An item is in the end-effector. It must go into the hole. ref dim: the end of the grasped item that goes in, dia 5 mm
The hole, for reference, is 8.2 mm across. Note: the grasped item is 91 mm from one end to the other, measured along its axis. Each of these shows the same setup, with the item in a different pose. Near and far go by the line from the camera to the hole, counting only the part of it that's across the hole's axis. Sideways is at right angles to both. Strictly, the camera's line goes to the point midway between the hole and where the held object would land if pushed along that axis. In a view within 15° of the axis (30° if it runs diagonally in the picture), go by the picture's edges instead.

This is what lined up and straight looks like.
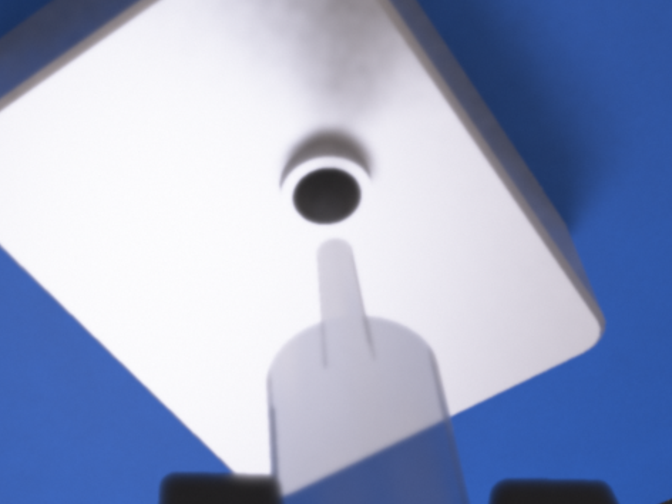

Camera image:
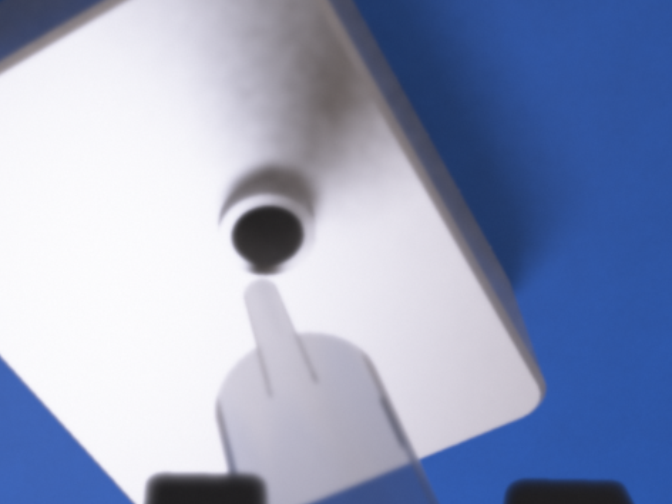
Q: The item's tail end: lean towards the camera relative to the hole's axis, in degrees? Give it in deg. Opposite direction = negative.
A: 5
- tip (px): (260, 293)
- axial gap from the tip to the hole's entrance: 2.2 mm

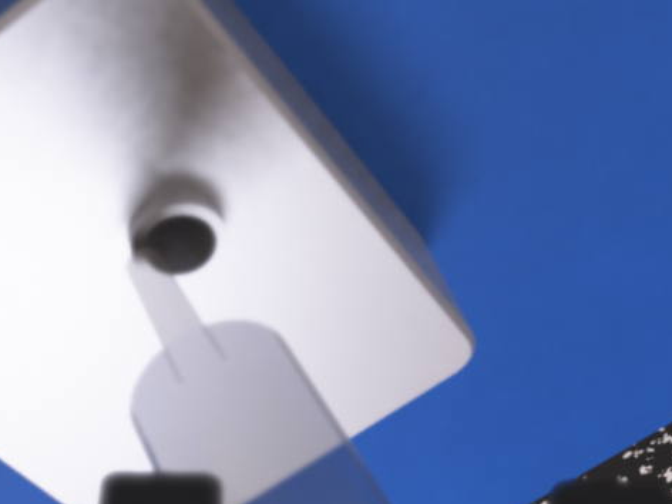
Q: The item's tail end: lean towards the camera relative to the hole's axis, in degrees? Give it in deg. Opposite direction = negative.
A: -2
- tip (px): (143, 262)
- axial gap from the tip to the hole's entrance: 1.5 mm

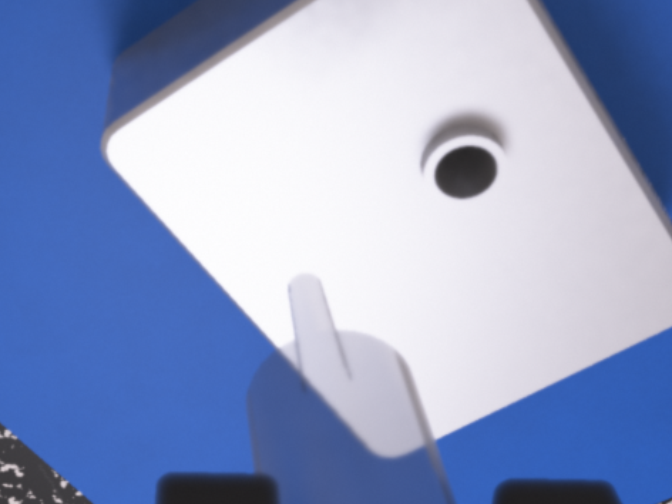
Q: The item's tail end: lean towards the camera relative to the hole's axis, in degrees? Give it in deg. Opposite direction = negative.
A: 5
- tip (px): (304, 287)
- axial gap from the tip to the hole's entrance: 24.8 mm

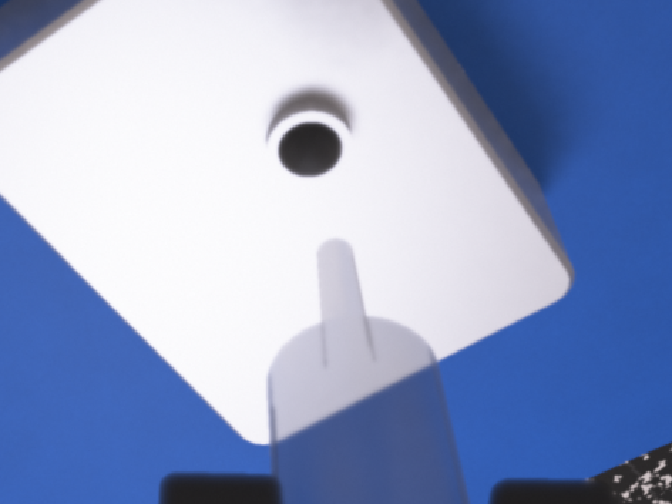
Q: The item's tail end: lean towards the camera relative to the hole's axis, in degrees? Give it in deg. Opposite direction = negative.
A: 0
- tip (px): (334, 252)
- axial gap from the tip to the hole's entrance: 22.5 mm

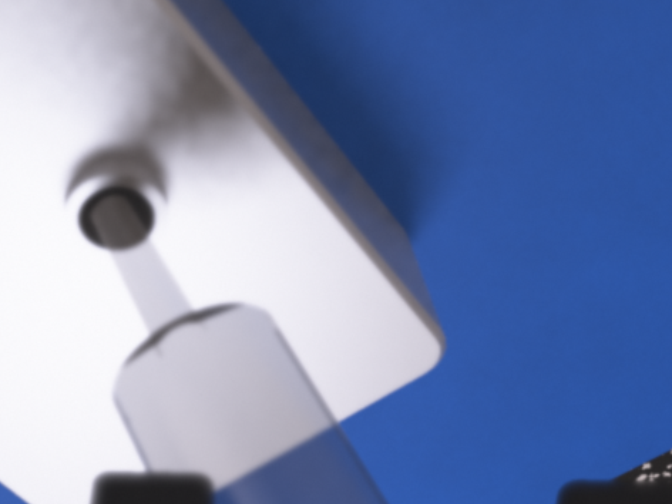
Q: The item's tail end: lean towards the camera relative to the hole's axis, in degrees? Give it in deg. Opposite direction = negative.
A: -13
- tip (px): (110, 210)
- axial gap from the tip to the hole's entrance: 1.0 mm

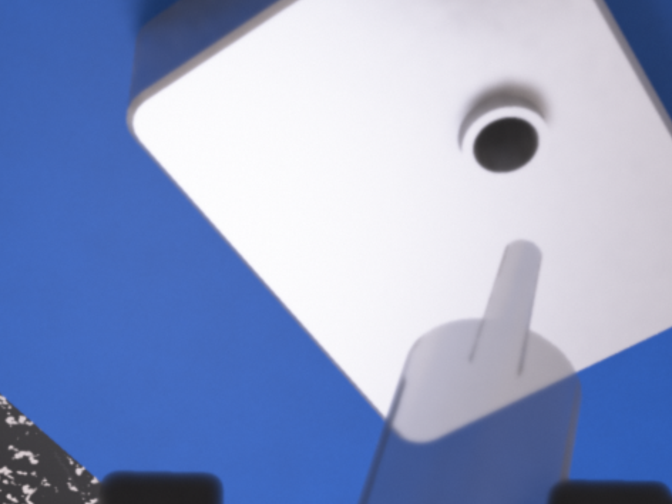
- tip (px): (523, 254)
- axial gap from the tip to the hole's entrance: 24.7 mm

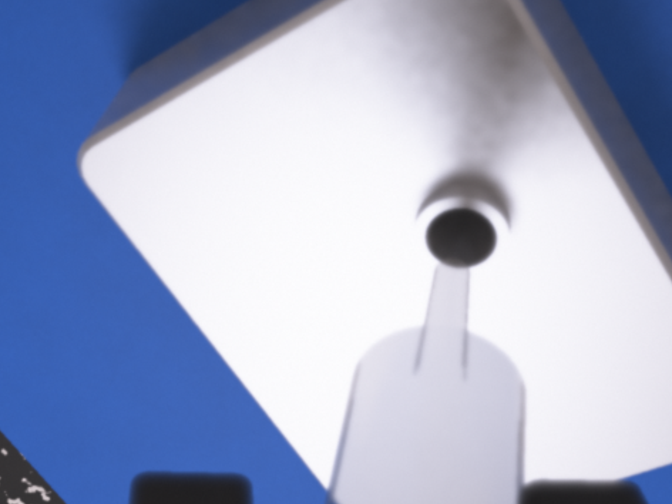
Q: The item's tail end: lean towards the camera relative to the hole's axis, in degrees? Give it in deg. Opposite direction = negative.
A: 0
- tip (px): (452, 273)
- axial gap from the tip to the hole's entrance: 6.6 mm
